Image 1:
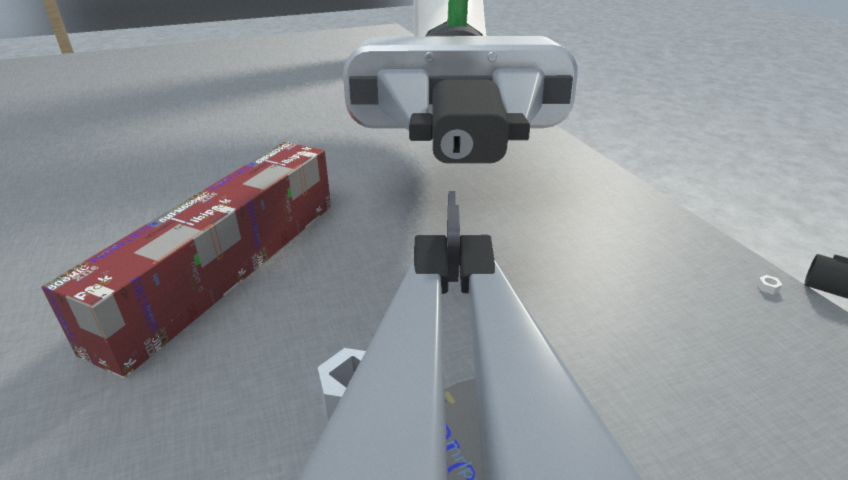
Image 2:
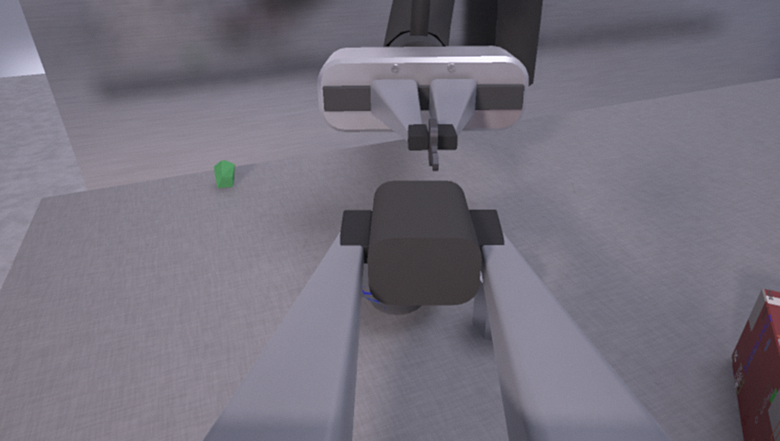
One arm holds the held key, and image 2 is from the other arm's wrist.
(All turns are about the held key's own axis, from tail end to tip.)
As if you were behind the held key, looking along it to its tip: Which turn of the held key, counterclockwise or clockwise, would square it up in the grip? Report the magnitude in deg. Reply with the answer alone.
0°

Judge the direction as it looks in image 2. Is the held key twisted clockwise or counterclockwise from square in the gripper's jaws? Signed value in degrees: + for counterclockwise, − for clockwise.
0
